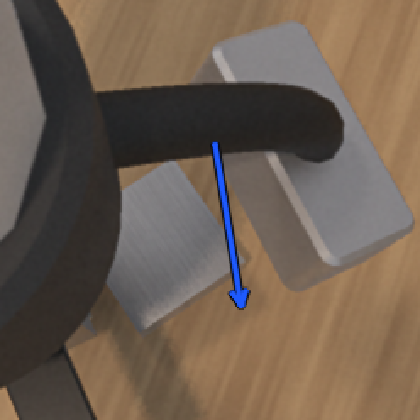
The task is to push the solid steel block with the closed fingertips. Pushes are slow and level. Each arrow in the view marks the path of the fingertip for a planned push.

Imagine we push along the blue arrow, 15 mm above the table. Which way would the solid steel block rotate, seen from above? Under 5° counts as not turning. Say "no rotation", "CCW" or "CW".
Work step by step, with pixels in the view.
The push goes from [215, 144] to [241, 305].
In the view, it goes mostly down.
The center of mass is at [157, 248].
The push's line passes right of the center of mass.
Pushing down, right of the center of mass, turns it clockwise.
Answer: CW
